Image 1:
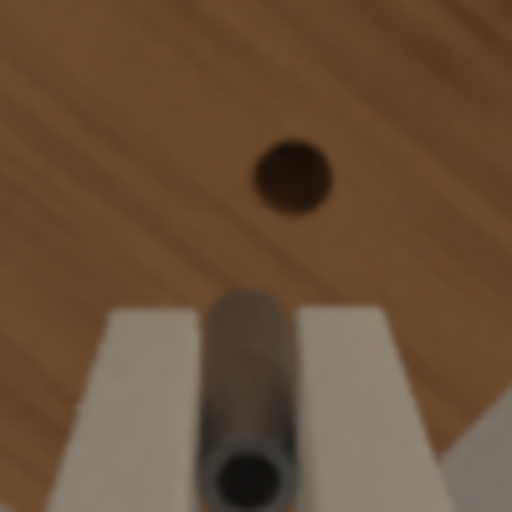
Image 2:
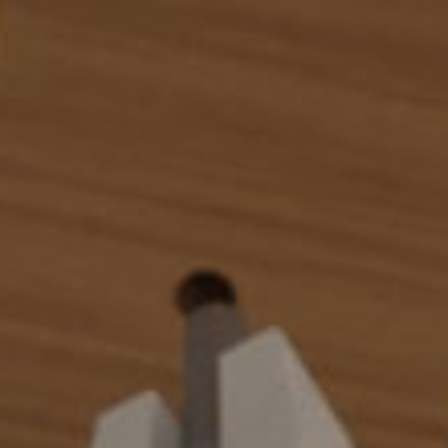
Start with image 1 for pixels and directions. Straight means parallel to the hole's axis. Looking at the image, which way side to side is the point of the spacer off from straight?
Right
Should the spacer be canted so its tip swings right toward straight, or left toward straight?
Left
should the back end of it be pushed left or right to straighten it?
right
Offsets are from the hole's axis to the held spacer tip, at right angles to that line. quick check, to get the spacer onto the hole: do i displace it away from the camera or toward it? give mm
toward the camera, 4.3 mm
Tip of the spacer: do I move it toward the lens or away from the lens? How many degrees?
Toward the lens, 3°
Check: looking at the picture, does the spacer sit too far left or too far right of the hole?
Too far left
